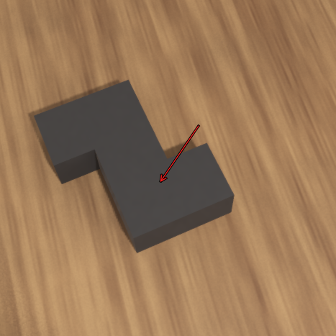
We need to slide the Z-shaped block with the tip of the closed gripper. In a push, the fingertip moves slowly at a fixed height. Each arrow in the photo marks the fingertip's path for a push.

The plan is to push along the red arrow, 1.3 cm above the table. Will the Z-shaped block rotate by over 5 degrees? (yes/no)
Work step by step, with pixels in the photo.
The push goes from (198, 125) to (160, 181).
In the photo, it goes mostly down.
The center of mass is at (132, 164).
The push's line passes right of the center of mass.
Pushing down, right of the center of mass, turns it clockwise.
Answer: yes
